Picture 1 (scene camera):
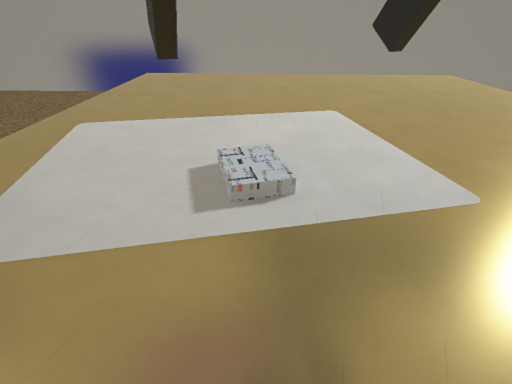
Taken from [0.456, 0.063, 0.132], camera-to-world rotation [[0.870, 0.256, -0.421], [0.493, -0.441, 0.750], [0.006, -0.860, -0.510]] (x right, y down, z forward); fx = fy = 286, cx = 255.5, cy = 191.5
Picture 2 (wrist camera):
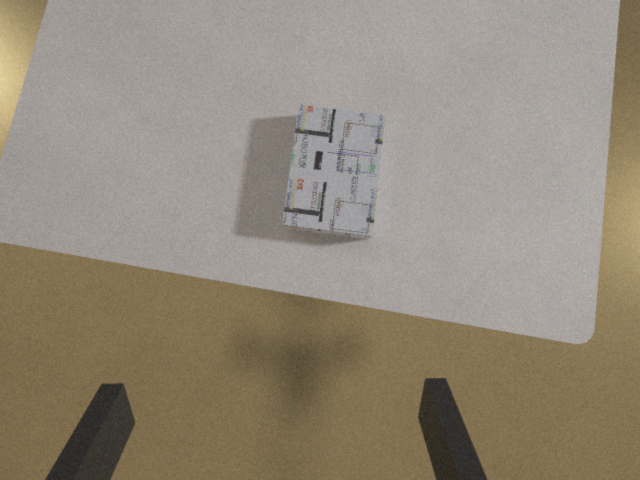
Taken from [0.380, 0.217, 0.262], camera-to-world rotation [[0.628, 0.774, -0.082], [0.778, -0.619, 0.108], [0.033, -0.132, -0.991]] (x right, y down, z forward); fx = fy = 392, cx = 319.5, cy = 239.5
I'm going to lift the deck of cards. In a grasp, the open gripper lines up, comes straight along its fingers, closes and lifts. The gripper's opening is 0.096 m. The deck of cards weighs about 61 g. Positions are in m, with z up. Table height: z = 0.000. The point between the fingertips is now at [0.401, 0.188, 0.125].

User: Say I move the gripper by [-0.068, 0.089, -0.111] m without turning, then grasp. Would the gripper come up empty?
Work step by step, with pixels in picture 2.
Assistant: Open fingertips: [259, 177] and [406, 177]
Their height above the table: 0.014 m
Way in: clear.
The fingers overlap it by 0.009 m from their tips.
Width at the pads: 0.059 m
Once gripped, the pads press on it about 10° from head-on.
Weight: about 61 g
Center of mass: [334, 172]
The pads can hold that.
Answer: No.

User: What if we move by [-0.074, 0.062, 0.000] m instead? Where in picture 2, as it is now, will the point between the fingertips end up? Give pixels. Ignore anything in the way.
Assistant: [286, 122]

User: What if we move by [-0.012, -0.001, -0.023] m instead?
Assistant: [262, 359]

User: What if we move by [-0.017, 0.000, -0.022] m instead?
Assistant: [254, 347]
